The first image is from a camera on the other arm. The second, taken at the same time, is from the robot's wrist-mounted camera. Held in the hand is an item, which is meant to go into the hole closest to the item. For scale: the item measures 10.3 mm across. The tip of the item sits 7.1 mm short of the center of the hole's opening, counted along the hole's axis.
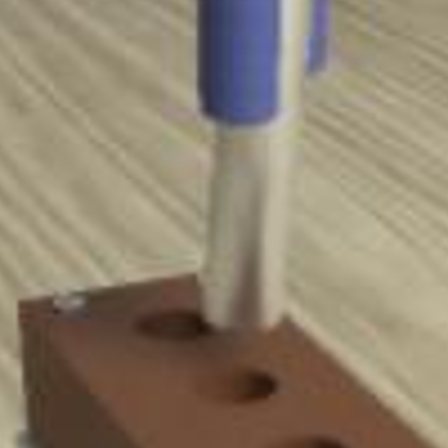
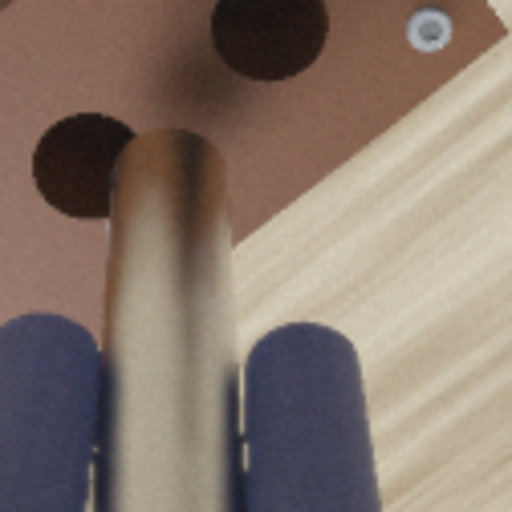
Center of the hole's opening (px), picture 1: (235, 386)
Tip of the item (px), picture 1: (240, 312)
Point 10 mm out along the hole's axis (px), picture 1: (234, 314)
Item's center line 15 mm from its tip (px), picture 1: (250, 207)
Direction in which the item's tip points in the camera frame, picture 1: [-0.18, 0.88, 0.45]
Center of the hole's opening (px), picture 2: (90, 166)
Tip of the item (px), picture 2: (169, 179)
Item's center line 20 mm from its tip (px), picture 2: (169, 293)
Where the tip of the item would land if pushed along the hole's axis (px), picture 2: (167, 152)
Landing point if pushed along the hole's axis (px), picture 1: (241, 362)

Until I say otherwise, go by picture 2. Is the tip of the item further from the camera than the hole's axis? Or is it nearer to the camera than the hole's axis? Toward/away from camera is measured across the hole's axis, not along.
Nearer

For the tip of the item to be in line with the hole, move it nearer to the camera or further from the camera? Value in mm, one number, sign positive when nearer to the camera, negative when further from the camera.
-1

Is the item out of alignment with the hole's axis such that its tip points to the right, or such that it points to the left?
Right

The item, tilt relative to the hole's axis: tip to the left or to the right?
Right

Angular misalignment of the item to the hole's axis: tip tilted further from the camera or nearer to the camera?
Nearer

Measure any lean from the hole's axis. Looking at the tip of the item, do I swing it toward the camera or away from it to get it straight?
Away

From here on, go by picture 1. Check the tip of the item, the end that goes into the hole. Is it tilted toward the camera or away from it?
Away from it

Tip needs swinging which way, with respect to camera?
Toward the camera.
